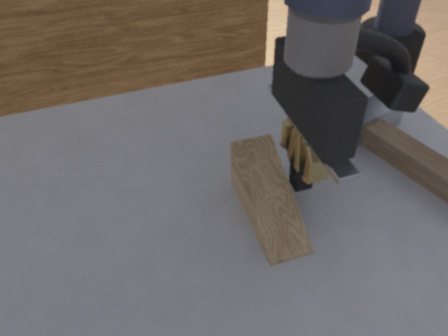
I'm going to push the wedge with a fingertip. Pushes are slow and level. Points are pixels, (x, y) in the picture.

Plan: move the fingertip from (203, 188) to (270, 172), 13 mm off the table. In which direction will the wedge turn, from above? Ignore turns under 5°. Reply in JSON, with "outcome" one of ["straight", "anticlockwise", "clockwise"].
{"outcome": "clockwise"}
